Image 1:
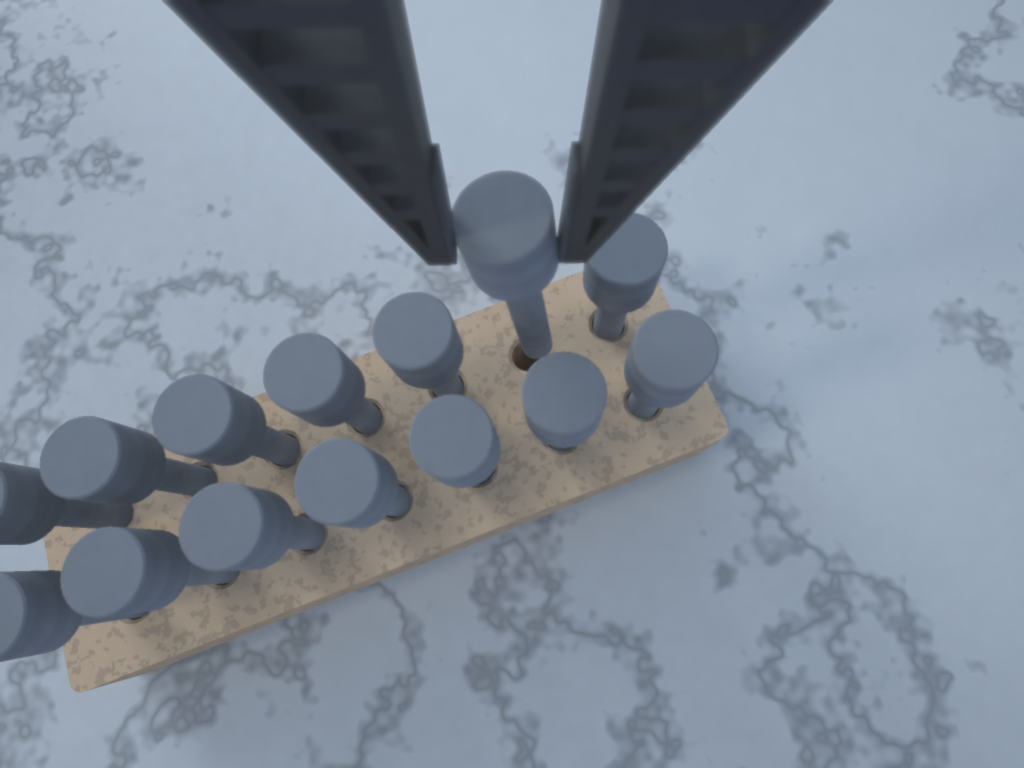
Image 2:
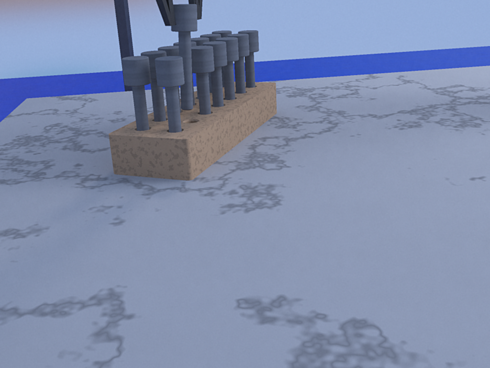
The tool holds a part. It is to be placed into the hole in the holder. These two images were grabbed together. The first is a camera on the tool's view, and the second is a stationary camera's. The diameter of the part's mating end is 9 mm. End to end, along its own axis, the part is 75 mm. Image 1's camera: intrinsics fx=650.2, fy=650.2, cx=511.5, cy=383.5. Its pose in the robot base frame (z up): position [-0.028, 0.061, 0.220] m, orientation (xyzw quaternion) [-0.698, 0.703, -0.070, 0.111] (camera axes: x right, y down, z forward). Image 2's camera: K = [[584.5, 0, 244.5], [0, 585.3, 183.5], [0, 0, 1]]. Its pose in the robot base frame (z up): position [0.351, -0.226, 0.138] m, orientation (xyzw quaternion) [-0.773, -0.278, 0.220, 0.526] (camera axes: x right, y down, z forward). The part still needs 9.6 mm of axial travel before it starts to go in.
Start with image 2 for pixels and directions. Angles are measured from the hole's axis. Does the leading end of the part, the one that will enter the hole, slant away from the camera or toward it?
toward
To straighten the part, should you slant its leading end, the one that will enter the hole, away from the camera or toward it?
away
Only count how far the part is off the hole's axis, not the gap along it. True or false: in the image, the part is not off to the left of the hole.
False
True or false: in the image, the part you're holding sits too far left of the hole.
True
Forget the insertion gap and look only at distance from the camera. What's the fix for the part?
Move it away from the camera.
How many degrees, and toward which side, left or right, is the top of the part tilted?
3 degrees, right
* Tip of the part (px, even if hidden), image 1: [537, 345]
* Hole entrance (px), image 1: [528, 354]
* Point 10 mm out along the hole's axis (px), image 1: [527, 344]
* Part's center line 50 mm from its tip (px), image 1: [517, 273]
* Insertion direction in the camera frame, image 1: [0.06, 0.25, 0.97]
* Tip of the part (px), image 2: [187, 109]
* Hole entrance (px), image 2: [191, 121]
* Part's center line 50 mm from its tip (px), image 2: [184, 40]
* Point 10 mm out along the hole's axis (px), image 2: [190, 108]
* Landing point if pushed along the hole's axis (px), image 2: [188, 122]
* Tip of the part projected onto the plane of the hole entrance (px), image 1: [538, 355]
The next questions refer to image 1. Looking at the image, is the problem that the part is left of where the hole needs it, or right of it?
It's right of it.
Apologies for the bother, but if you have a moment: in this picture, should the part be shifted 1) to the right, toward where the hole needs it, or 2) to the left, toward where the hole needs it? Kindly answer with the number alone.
2
